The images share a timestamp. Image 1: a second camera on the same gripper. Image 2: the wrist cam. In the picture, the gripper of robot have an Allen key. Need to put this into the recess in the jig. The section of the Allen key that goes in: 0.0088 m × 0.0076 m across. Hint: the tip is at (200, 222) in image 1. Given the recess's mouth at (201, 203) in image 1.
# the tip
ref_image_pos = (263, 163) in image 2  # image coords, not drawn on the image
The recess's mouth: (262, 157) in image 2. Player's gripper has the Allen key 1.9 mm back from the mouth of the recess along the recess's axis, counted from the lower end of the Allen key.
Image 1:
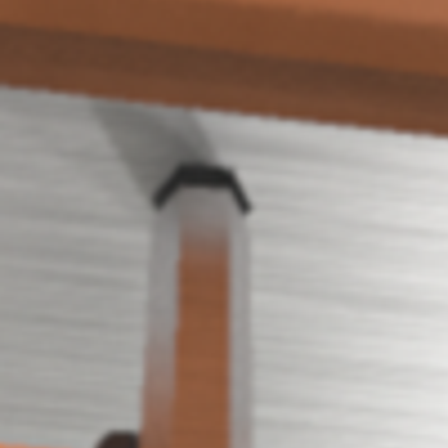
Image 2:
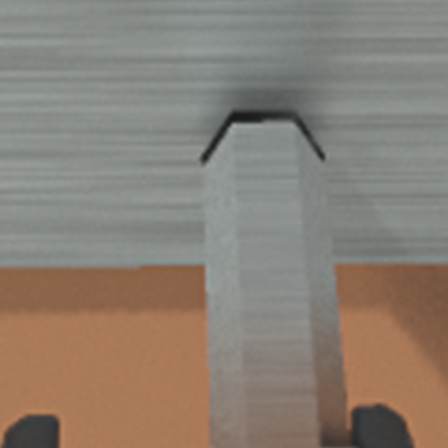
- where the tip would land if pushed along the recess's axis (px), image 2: (262, 148)
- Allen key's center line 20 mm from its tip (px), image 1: (198, 357)
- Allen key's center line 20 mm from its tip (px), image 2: (273, 329)

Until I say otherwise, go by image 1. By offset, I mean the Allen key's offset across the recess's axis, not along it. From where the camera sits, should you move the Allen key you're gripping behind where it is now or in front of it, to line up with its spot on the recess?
In front
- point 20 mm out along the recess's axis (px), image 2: (273, 322)
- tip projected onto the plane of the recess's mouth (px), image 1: (200, 210)
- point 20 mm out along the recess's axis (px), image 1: (199, 335)
